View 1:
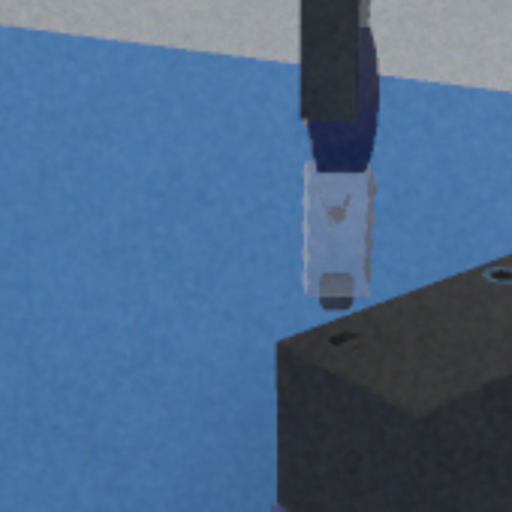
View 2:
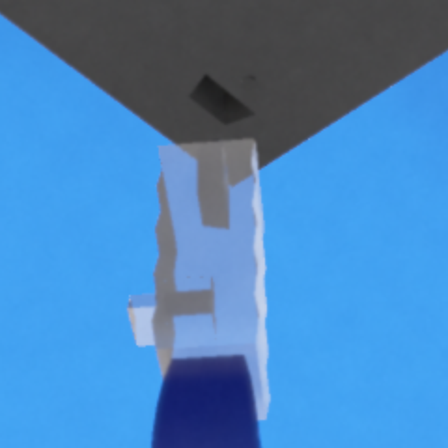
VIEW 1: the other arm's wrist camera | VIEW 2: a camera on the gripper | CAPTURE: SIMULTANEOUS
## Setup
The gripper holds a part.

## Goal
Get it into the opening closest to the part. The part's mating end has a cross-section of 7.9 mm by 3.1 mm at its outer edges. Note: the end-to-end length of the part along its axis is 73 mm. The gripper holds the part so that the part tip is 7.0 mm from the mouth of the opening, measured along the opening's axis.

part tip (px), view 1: (335, 309)
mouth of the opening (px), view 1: (342, 338)
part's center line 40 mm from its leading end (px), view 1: (340, 136)
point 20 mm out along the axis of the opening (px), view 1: (344, 258)
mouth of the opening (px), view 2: (219, 102)
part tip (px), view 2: (213, 155)
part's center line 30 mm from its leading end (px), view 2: (213, 360)
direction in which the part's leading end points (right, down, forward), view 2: [0.00, -0.80, 0.60]
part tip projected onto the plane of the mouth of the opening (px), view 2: (212, 113)
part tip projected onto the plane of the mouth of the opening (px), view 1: (334, 336)
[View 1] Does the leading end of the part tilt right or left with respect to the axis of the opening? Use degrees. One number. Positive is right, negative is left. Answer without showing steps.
0
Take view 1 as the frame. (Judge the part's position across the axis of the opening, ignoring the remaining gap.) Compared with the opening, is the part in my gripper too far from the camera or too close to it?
It's too far from the camera.
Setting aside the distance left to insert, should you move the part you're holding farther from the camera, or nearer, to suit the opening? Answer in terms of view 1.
Nearer
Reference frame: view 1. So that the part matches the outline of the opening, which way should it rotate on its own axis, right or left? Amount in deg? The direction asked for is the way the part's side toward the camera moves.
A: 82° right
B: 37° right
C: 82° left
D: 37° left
B
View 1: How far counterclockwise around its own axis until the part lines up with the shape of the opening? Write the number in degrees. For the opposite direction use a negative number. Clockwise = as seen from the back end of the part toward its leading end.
37
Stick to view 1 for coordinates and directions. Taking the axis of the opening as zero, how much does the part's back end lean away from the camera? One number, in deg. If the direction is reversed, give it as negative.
1
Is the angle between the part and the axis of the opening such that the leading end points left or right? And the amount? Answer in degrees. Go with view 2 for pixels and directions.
right, 1°
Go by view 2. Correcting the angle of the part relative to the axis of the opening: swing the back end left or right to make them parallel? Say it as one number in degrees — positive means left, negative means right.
-1
